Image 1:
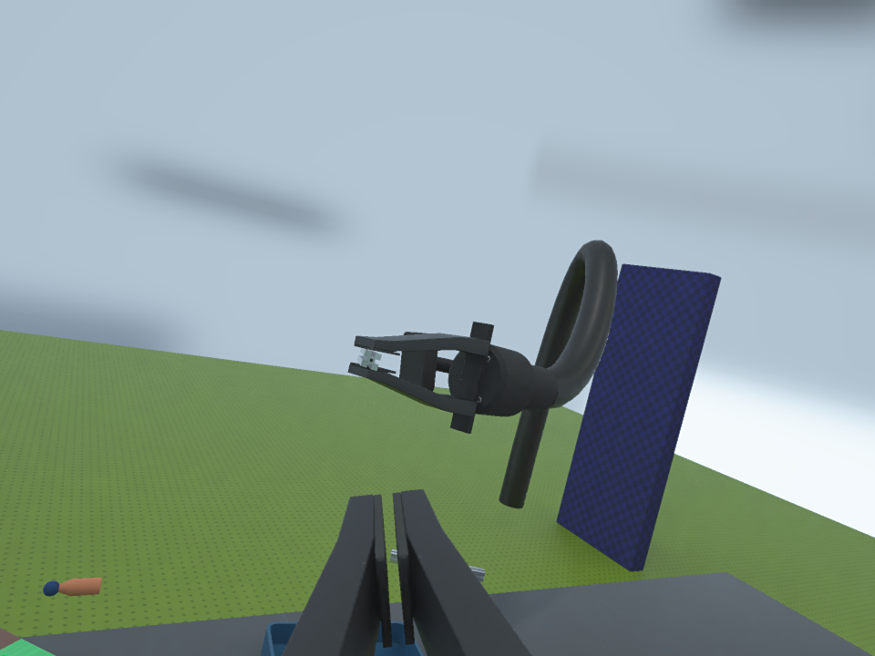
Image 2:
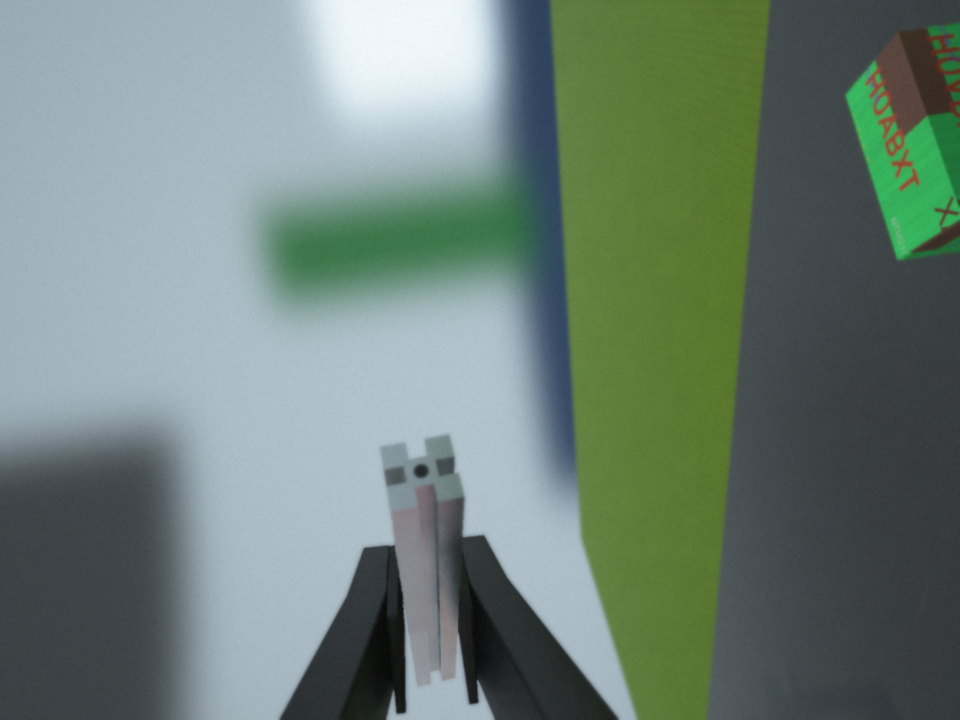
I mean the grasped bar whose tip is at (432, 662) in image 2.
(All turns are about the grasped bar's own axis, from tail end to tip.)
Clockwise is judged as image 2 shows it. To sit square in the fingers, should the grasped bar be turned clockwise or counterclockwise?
clockwise

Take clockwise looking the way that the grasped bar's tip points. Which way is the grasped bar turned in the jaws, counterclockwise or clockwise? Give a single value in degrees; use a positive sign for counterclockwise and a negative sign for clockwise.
6

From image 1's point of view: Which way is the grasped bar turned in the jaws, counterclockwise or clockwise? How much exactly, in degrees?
clockwise, 6°

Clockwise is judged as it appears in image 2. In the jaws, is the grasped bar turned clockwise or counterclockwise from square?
counterclockwise
